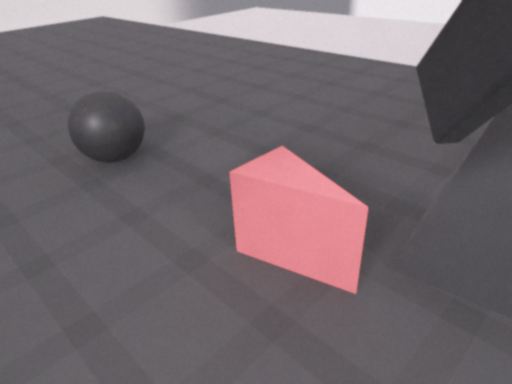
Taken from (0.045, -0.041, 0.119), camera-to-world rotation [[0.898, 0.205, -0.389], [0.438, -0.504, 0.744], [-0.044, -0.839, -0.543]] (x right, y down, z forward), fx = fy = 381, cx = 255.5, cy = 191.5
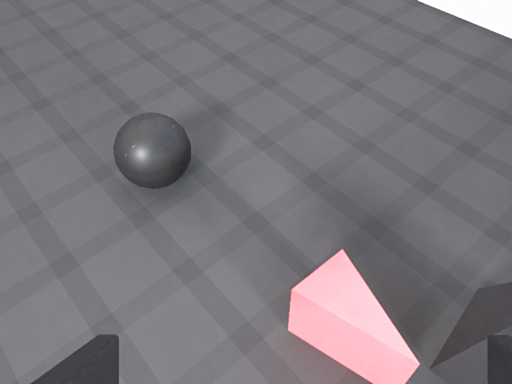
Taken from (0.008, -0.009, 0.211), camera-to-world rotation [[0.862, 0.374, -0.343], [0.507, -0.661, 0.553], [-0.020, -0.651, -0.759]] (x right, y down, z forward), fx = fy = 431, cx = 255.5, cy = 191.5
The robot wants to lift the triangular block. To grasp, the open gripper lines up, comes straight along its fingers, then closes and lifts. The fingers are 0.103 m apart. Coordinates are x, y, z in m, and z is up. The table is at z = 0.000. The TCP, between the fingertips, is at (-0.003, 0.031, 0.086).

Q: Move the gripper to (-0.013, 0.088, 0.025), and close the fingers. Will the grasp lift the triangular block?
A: Yes.
